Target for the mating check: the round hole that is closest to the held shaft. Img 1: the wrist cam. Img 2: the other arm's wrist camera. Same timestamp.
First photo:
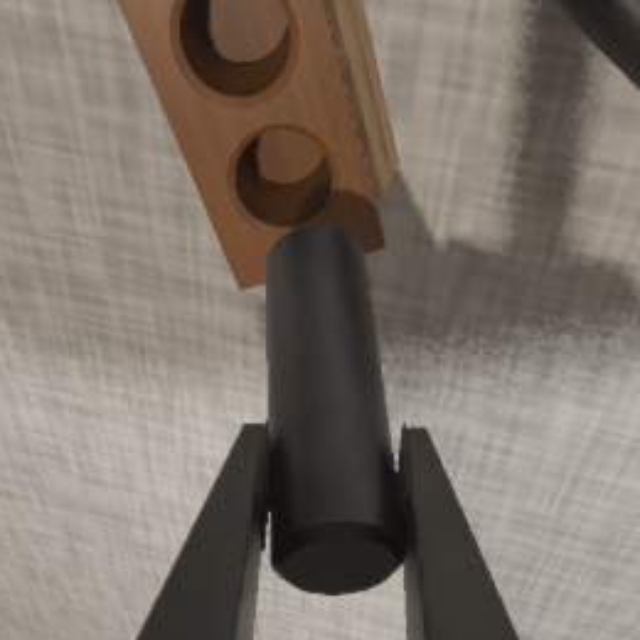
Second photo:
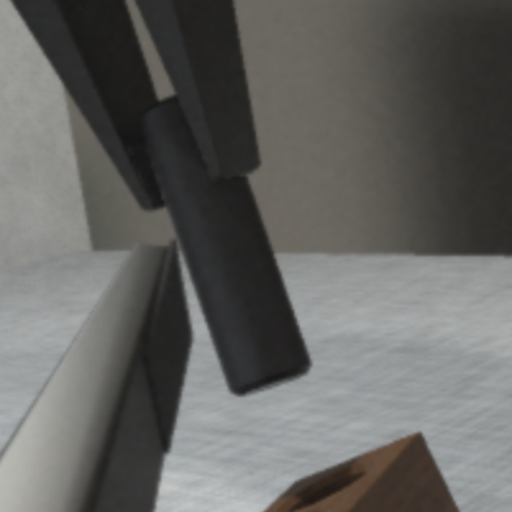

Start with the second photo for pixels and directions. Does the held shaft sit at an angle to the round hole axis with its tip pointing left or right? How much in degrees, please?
7.6° left

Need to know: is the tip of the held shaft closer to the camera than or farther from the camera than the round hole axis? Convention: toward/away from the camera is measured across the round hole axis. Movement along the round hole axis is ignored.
Farther

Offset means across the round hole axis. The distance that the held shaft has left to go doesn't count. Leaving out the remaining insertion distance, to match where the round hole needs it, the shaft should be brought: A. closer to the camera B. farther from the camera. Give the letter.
A

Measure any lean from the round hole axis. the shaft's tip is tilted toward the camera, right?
yes

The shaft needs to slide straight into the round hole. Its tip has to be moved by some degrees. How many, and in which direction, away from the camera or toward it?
8.5 degrees, away from the camera.
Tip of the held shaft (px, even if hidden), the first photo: (315, 263)
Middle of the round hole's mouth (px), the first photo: (283, 183)
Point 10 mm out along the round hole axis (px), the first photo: (284, 199)
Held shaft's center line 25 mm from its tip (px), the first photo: (321, 338)
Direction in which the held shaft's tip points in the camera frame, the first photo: [-0.07, -0.82, 0.57]
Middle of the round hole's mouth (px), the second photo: (325, 487)
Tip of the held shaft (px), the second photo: (273, 385)
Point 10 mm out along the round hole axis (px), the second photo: (308, 454)
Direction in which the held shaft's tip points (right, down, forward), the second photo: [0.33, 0.94, -0.03]
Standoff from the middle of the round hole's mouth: 30.0 mm
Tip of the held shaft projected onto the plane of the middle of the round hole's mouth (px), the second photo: (322, 481)
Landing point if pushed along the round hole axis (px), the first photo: (311, 209)
